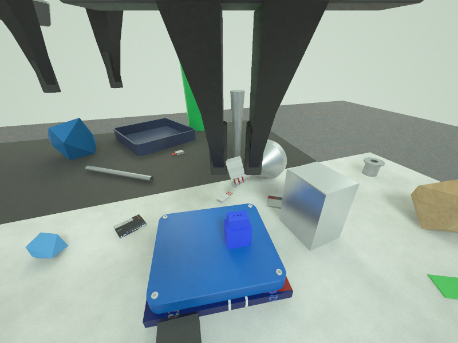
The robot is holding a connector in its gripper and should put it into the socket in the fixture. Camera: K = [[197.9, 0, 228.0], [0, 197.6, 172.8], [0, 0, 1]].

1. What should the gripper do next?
Tilt the connector's upper end 10 degrees to the right and 19 degrees away from the viewer, pivoting on its lower end. Turn it 3 degrees anticlockwise, as seen from its upper end. Move the connector 0.9 mm to the left and 4.6 mm away from the viewer. Then guide it straight in.
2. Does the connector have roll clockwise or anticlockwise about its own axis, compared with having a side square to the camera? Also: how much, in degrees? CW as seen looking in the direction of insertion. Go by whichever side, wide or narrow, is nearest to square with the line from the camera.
Unclear from this view: probably between 27 degrees clockwise and 14 degrees anticlockwise. A closer look or another angle would help.
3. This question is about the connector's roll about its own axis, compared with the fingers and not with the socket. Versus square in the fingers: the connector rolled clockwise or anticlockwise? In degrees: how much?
Unclear from this view: probably between 17 degrees clockwise and 23 degrees anticlockwise. I'd look again from closer, or from another side.
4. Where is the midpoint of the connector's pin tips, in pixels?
[239, 183]
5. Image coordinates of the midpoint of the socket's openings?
[237, 215]
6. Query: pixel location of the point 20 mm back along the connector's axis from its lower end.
[233, 160]
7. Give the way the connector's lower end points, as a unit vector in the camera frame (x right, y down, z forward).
[0.21, 0.64, 0.74]
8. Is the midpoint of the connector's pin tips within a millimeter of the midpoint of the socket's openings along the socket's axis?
No
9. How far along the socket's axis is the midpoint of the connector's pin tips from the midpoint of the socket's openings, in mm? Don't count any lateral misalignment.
30.3 mm
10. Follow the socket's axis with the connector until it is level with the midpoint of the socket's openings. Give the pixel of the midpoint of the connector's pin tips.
[238, 219]
